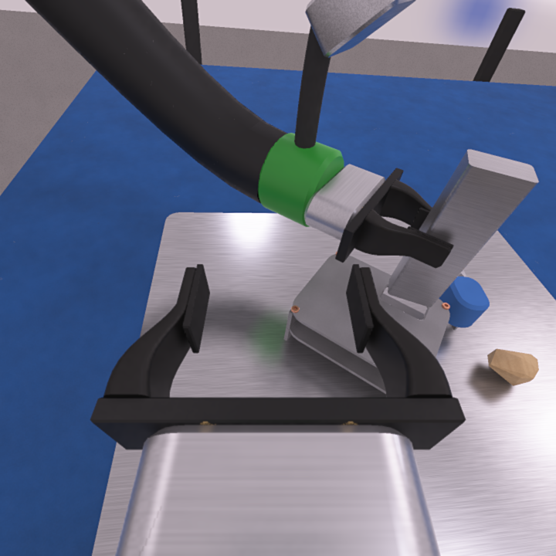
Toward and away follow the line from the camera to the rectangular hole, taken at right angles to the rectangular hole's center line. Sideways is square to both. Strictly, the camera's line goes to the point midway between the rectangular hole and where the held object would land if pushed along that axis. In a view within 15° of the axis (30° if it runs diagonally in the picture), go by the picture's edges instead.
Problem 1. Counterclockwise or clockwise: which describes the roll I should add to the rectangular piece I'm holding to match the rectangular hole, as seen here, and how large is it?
Clockwise, 16°.
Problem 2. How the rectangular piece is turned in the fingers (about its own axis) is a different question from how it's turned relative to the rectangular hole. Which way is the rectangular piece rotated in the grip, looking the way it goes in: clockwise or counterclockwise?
counterclockwise
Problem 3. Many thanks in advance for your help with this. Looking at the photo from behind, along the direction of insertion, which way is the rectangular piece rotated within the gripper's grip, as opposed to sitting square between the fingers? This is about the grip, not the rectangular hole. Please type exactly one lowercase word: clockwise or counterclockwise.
counterclockwise
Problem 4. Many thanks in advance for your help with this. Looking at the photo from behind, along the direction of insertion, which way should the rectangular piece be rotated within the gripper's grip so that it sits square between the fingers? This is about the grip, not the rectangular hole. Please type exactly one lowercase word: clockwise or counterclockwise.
clockwise
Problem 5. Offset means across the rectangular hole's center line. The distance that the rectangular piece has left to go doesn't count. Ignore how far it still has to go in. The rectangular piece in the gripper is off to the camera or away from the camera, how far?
To the camera, 1.7 mm.
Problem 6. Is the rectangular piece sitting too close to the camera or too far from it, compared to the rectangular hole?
Too close
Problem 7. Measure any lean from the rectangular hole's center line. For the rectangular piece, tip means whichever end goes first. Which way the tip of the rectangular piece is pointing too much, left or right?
It points too much to the left.
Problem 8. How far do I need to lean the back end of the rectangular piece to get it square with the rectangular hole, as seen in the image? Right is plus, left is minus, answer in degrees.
-3°
